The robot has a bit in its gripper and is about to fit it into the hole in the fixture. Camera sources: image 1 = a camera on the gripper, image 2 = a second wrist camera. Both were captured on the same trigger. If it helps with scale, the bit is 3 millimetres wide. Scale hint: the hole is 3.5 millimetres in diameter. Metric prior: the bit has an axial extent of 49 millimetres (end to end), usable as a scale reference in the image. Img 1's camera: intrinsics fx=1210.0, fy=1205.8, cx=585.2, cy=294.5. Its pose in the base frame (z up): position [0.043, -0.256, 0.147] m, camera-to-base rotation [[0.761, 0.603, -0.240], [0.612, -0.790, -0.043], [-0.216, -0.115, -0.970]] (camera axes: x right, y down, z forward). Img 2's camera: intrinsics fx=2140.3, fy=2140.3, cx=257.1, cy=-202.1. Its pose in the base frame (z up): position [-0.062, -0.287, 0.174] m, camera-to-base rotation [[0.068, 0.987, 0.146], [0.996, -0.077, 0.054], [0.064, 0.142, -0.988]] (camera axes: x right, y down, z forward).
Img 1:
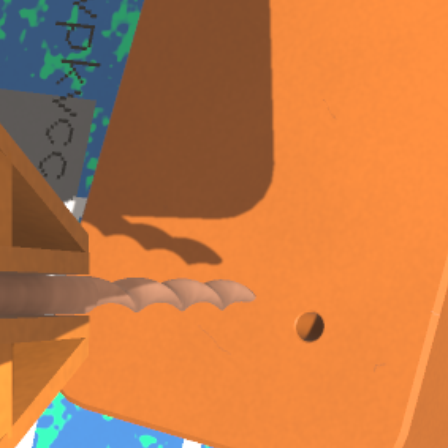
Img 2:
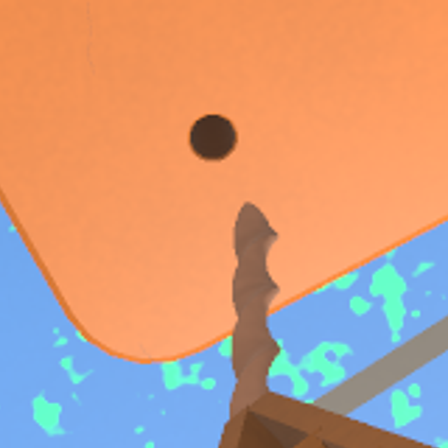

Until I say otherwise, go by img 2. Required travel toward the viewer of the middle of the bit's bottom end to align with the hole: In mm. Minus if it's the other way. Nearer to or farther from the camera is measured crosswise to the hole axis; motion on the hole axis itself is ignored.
0.4

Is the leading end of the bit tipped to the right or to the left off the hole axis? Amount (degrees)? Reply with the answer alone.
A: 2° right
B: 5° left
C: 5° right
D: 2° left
C

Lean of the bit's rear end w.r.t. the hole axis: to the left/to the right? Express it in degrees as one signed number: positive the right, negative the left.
-5

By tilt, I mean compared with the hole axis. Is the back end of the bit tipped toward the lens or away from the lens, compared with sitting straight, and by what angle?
Away from the lens, 5°

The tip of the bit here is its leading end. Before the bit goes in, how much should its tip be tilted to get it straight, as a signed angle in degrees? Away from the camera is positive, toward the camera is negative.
+5°

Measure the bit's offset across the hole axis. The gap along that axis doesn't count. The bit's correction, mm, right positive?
-2.1 mm

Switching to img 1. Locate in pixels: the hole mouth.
(309, 326)

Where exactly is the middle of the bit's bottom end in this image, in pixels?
(242, 294)

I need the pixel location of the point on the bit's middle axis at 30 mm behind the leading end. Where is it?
(60, 294)

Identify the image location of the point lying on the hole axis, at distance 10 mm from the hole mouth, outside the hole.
(268, 318)

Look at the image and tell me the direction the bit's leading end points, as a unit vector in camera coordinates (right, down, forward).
[0.18, 0.00, 0.98]

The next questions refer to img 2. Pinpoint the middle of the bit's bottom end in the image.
(256, 220)

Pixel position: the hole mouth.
(212, 137)

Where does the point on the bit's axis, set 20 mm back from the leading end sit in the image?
(256, 369)

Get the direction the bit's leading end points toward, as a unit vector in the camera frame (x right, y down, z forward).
[0.00, -0.24, 0.97]

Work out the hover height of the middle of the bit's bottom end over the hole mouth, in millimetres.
18.7 mm

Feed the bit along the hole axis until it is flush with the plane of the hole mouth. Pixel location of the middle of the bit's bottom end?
(240, 137)

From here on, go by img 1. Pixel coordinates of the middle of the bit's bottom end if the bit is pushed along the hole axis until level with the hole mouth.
(321, 313)
